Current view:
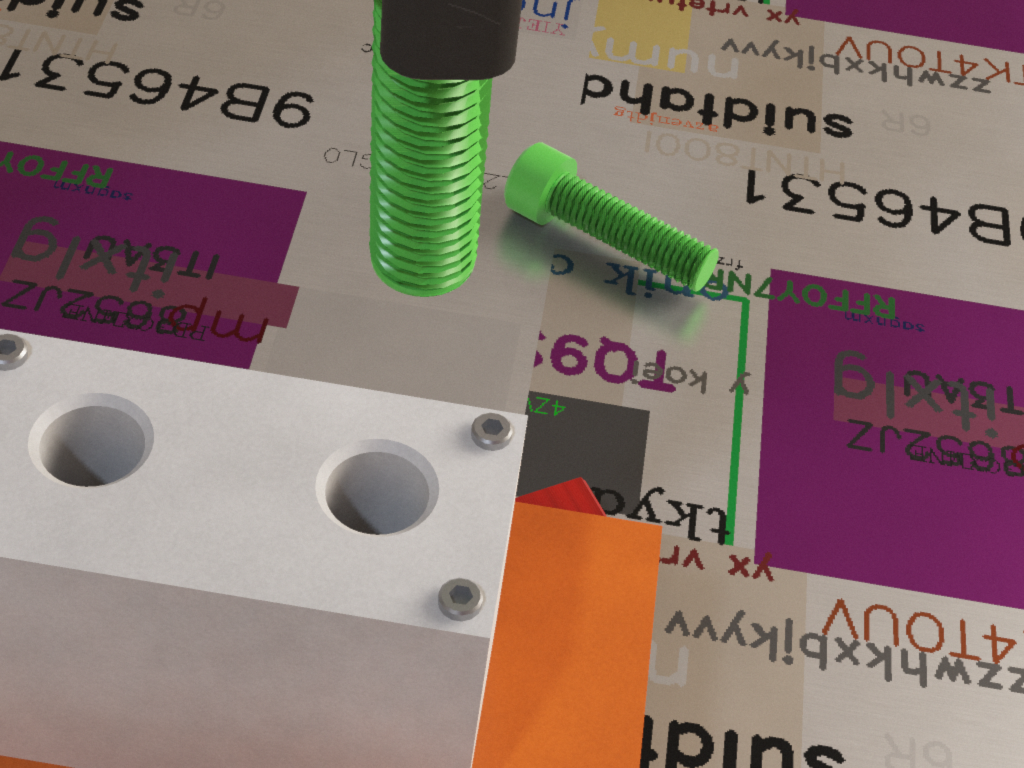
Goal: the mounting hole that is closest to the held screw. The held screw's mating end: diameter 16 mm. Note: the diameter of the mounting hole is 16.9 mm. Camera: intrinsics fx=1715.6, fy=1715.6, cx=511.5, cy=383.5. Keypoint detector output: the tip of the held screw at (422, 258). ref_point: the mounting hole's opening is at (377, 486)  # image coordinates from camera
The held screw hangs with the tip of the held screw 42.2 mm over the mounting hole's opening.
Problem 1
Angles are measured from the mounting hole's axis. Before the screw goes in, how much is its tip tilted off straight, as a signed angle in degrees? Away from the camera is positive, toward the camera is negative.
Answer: +4°

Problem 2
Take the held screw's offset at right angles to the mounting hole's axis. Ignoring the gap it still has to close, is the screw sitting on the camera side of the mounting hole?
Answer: No

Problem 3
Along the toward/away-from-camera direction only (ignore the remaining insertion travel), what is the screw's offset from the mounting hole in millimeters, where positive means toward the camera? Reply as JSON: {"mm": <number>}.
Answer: {"mm": -10}

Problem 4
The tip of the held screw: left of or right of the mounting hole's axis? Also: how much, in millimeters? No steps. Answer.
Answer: 5 mm right

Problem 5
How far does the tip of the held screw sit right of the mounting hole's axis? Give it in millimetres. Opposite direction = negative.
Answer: 5

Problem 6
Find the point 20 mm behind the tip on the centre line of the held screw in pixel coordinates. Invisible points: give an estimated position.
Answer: (427, 163)

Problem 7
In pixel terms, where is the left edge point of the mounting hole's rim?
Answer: (325, 483)

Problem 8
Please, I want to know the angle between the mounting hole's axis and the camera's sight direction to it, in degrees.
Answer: 38

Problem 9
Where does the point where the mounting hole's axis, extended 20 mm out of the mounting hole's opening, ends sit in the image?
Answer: (381, 407)

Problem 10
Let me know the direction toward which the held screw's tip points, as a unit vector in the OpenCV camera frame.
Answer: [-0.08, 0.60, 0.80]

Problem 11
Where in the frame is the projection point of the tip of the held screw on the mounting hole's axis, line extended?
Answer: (387, 307)

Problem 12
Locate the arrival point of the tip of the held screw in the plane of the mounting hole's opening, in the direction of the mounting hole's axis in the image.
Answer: (409, 439)
